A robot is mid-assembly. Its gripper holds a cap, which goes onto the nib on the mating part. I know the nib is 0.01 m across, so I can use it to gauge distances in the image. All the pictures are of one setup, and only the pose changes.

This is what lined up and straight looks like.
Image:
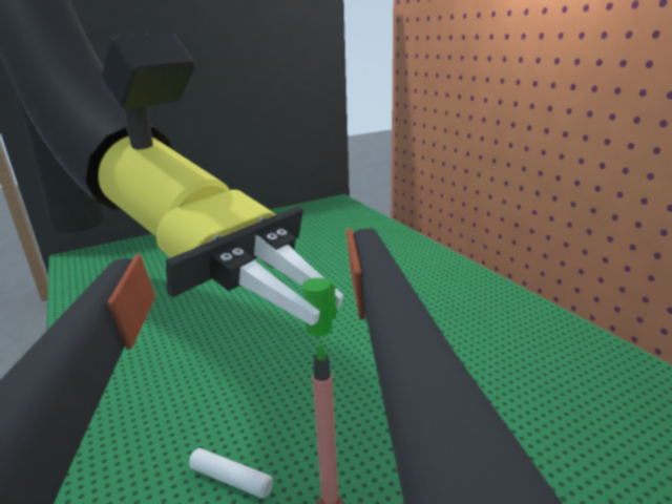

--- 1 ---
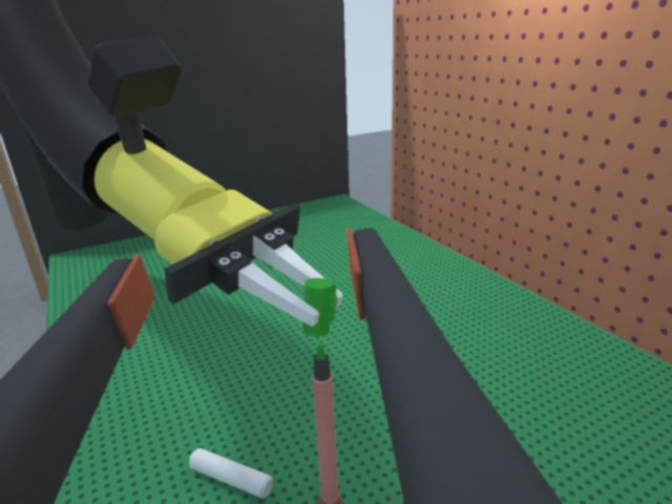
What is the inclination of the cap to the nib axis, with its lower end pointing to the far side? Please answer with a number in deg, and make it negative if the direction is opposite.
-5

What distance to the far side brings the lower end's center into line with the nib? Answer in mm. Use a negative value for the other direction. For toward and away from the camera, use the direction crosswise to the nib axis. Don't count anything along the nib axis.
0

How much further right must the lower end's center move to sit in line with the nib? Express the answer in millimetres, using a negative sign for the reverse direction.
2

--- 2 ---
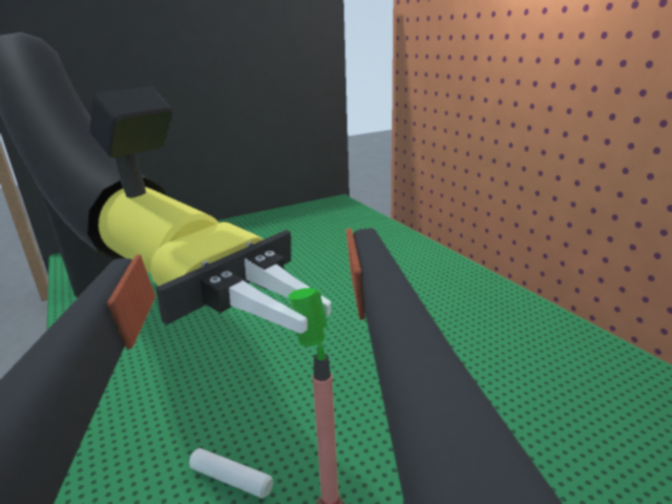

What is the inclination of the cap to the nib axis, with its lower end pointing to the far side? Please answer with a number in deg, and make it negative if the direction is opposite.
-8

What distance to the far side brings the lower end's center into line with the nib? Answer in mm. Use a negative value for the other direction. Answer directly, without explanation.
1

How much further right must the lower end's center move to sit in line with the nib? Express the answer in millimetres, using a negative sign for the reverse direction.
4

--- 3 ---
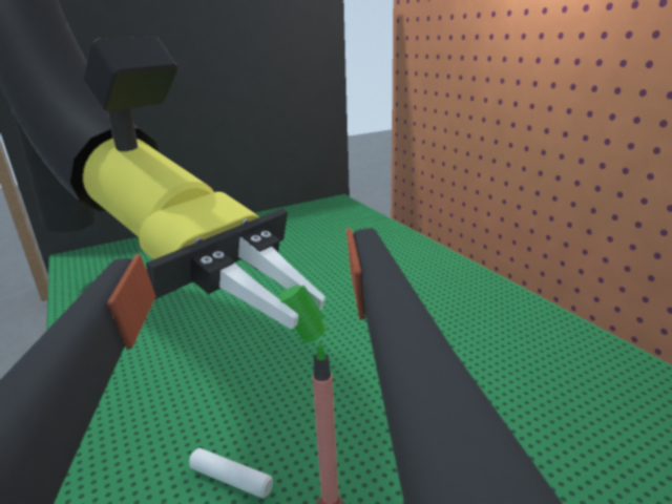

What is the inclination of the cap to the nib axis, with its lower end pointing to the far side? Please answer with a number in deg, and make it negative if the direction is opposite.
-8

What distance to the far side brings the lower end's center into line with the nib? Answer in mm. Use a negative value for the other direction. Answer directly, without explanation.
1

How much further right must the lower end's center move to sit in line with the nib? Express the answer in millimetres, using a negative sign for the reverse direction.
3

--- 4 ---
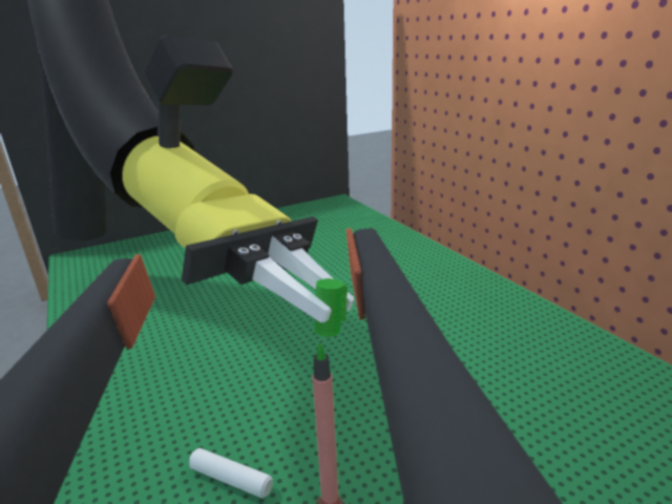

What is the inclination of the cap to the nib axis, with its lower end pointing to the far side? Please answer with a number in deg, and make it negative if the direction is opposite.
-6

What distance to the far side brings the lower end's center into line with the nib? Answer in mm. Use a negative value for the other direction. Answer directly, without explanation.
-2

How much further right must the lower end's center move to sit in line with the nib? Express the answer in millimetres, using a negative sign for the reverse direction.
-4

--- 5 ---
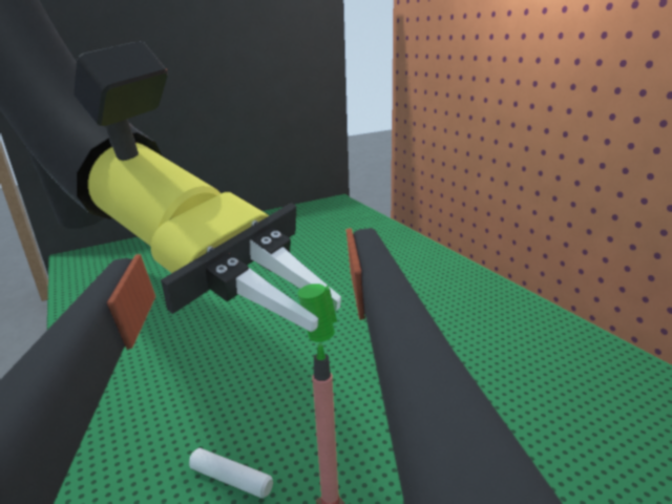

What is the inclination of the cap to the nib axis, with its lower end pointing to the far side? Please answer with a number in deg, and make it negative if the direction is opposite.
0

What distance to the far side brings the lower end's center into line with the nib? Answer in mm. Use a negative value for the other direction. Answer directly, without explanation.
1

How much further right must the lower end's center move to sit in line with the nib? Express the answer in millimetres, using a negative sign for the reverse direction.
-1

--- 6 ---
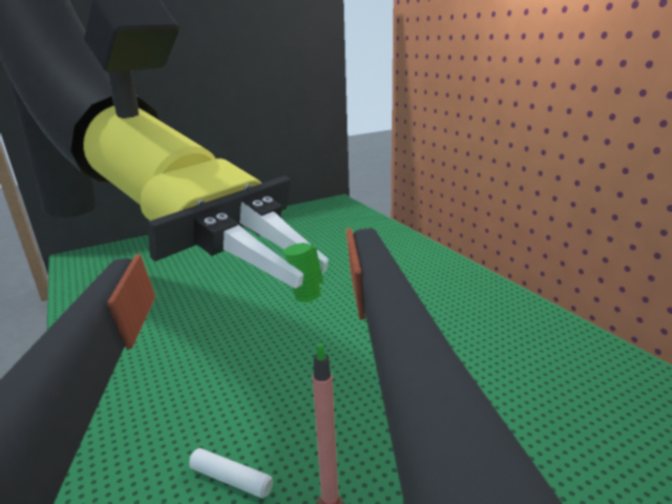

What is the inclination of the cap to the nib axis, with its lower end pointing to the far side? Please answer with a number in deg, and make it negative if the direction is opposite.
-1

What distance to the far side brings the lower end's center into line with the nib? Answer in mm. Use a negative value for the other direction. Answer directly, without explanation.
-6

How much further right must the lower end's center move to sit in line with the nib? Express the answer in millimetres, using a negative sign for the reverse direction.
5

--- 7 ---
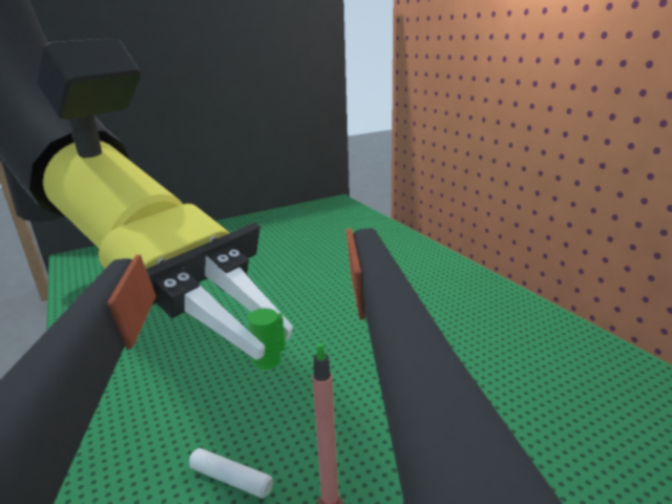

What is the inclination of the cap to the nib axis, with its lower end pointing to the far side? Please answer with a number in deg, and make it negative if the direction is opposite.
3

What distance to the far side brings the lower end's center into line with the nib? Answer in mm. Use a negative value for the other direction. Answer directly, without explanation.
13

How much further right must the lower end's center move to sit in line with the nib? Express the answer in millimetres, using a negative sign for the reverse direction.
29
